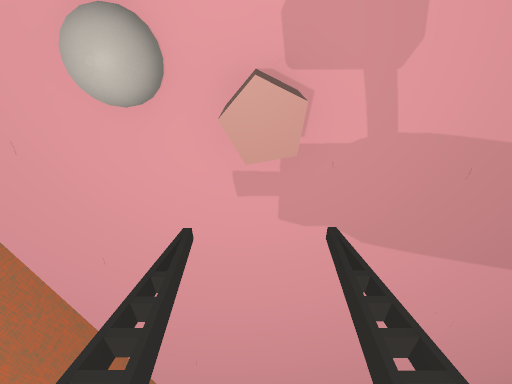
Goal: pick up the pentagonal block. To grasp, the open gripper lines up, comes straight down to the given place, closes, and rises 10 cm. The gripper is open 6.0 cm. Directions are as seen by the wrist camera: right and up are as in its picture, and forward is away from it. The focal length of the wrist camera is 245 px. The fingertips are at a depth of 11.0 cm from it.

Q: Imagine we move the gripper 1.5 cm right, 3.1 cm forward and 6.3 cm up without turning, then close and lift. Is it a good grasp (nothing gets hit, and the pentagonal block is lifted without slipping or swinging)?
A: No.

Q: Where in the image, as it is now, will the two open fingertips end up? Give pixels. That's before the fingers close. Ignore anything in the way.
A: [232, 115] and [336, 114]

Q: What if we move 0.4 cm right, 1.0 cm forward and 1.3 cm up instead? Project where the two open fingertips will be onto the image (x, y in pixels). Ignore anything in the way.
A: [205, 203] and [328, 203]

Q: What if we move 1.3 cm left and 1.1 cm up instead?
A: [163, 209] and [297, 208]
